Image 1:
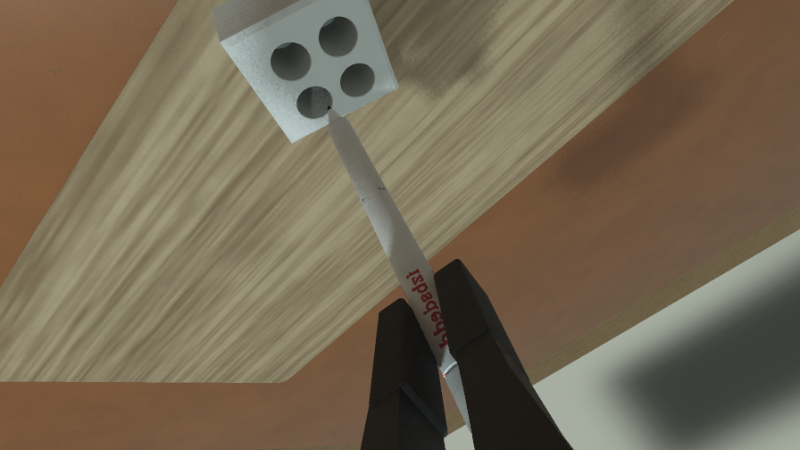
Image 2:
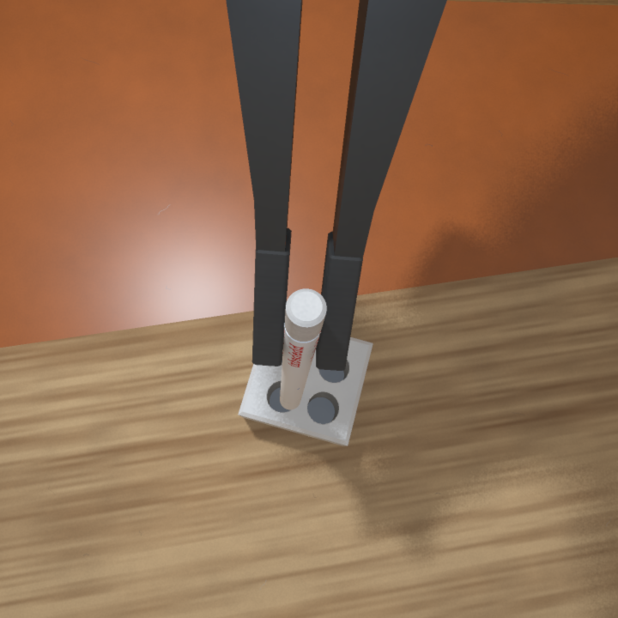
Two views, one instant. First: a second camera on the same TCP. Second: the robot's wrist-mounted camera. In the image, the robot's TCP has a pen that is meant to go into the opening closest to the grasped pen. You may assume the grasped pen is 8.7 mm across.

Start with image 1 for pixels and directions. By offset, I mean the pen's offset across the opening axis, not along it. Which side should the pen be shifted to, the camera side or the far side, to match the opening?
The camera side, 3 mm.
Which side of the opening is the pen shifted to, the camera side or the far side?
The far side, 3 mm.
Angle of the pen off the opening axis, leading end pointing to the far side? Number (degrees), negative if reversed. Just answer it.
5.3
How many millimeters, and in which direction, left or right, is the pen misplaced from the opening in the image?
4 mm, right
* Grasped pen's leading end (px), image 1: (328, 106)
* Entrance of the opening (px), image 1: (315, 103)
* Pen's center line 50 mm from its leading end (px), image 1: (366, 180)
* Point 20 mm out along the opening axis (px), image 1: (328, 132)
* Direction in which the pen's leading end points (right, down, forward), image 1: [-0.35, -0.66, 0.67]
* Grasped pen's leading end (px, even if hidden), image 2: (289, 405)
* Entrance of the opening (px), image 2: (282, 396)
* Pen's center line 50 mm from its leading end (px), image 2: (293, 382)
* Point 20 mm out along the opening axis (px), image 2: (281, 391)
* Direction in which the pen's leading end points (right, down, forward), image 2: [-0.06, 0.34, 0.94]
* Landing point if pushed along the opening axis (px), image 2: (289, 405)
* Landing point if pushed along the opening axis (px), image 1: (327, 105)
